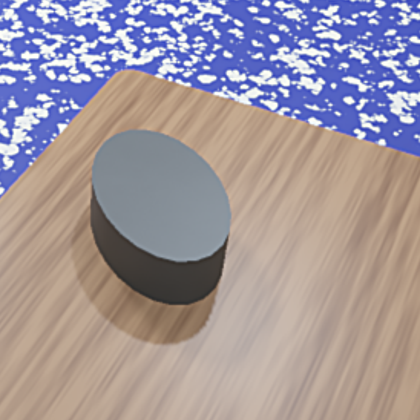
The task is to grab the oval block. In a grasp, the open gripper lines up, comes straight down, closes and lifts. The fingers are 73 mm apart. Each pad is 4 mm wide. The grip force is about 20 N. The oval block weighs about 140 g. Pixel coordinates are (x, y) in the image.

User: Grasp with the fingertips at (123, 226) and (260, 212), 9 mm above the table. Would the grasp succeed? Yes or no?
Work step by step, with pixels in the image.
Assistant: Way in: a finger hits the oval block at (116, 194).
Answer: No
